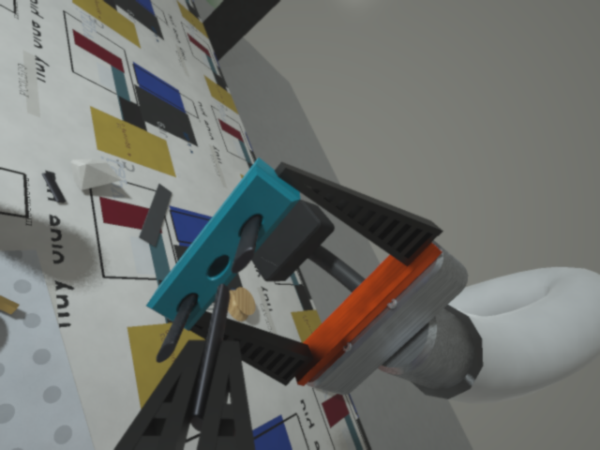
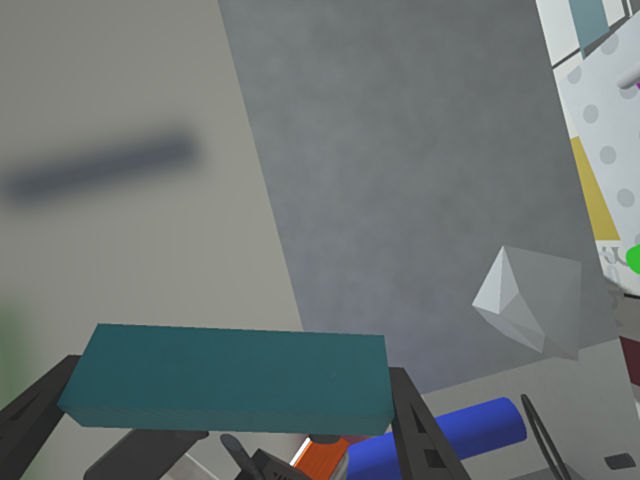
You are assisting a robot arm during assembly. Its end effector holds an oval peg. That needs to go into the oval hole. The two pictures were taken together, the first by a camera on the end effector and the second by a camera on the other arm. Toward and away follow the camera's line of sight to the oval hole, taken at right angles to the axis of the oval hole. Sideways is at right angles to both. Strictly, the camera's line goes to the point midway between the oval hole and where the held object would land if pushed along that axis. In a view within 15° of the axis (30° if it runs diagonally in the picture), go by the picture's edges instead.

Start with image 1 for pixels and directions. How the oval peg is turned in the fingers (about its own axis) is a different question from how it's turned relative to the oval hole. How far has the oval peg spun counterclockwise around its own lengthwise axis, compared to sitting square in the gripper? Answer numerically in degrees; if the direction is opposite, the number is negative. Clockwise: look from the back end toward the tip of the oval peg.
0
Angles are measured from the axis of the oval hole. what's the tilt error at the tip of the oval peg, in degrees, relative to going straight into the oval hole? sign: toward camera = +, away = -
+21°
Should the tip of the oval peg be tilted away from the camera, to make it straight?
Yes
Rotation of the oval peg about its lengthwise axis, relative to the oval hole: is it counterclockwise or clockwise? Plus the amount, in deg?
counterclockwise, 35°
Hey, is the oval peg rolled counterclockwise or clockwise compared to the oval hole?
counterclockwise
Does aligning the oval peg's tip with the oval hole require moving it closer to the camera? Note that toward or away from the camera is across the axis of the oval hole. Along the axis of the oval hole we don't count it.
no
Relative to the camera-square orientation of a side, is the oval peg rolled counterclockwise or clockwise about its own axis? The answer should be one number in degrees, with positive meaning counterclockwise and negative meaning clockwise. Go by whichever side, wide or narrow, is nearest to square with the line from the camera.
10
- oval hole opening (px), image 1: [218, 267]
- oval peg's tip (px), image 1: [223, 293]
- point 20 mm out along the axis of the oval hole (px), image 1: [206, 297]
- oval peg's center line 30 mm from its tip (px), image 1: [203, 401]
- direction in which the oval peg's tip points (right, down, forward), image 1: [-0.01, -0.67, 0.74]
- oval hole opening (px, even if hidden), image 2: [253, 403]
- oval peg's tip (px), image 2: [230, 442]
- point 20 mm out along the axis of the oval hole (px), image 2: [258, 429]
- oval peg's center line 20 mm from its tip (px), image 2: [252, 473]
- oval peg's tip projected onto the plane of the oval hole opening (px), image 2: [219, 409]
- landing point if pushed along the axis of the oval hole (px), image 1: [235, 253]
